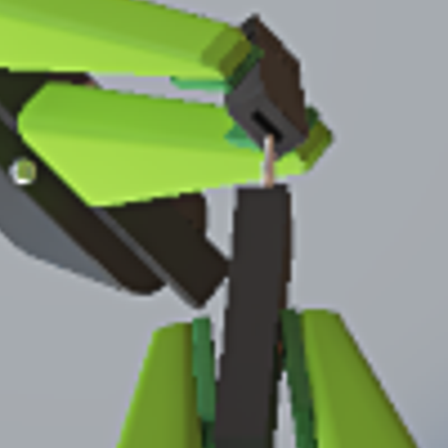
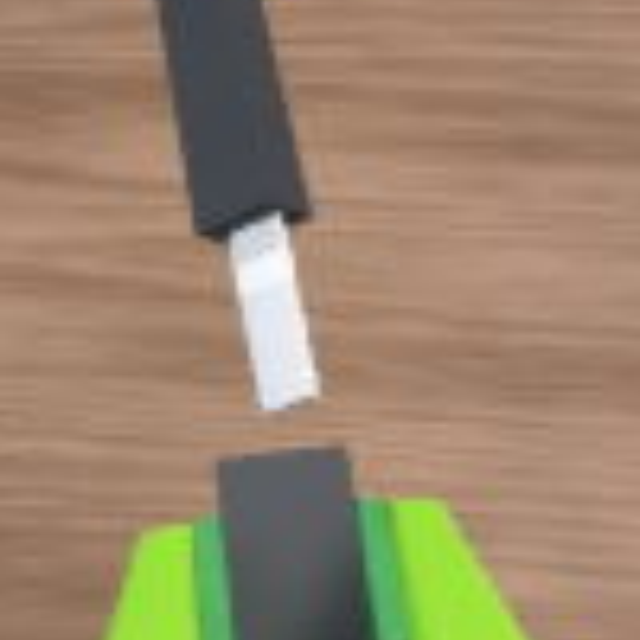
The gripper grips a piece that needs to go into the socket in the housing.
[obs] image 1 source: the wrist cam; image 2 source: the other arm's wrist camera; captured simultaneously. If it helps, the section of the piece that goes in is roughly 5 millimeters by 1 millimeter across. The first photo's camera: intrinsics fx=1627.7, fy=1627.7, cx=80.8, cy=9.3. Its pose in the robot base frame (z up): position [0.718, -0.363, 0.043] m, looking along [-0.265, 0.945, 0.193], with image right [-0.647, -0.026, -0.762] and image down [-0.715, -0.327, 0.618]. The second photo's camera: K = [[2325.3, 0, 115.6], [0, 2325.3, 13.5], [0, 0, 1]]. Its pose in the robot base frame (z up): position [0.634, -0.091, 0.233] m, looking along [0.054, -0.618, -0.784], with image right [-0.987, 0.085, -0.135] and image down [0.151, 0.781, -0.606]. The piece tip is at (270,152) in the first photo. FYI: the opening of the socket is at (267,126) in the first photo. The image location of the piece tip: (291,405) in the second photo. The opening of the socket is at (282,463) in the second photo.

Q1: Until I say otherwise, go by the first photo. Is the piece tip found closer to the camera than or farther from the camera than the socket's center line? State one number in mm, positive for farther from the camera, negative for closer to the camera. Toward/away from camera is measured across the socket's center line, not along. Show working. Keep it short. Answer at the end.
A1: The first photo: tip at (270,152), socket at (267,126)
The second photo: tip at (291,405), socket at (282,463)
Let g be the gap along the axis, d the offset away from the first photo's camera, and s the offset to the right in the first photo
s ≈ 0.1 mm
In the first photo it looks 3.2 mm out along the axis: 0.48 g + 0.88 d = 3.2
In the second photo it looks 4.2 mm out along the axis: 0.94 g + 0.19 d - 0.27 s = 4.2
Solving: g = 4.2 mm, d = 1.3 mm
Answer: 1.3

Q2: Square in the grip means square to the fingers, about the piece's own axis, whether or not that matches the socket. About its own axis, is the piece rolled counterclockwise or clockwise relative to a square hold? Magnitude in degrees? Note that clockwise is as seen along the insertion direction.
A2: 0 degrees

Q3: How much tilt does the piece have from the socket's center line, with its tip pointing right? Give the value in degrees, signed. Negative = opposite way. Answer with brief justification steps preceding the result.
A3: Tip at (270,152)
50 mm back along its center line: (248,395)
If it were straight, that would be at (292,404)
The difference has a component of 43.3 px left
At about 10.19 px/mm, that's 43.3 / 10.19 = 4.2 mm
Its back end leans asin(4.2 / 50) = 5° that way, so its tip points right
Answer: 5

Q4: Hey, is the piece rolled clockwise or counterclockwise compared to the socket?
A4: clockwise

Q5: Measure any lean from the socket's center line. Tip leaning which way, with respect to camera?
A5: Away from the camera.
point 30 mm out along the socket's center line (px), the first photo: (279,256)
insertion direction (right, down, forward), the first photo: [0.06, -0.42, 0.91]
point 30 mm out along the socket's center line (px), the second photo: (237,110)
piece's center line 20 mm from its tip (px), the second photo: (242,165)
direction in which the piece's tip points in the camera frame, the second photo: [0.16, 0.87, -0.46]
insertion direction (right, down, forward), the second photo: [0.08, 0.86, -0.51]
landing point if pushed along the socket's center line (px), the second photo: (297,458)
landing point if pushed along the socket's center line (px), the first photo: (269,136)
